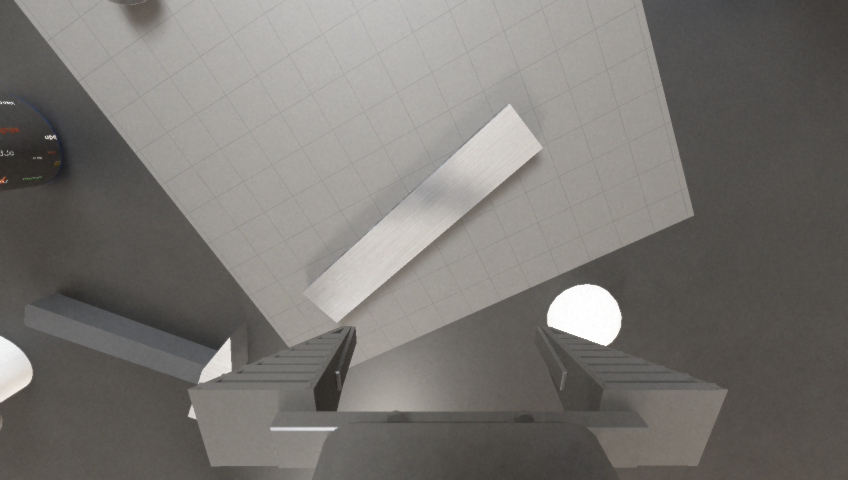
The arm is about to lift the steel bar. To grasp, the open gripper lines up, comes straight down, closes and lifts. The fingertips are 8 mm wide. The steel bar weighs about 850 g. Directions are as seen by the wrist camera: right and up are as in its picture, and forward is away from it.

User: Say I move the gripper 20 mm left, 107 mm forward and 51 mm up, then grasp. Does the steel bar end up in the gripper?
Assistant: No

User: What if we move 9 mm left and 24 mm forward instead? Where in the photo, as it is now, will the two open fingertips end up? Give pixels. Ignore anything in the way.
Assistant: (348, 320) and (501, 320)

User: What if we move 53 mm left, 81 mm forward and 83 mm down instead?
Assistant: (304, 420) and (416, 420)
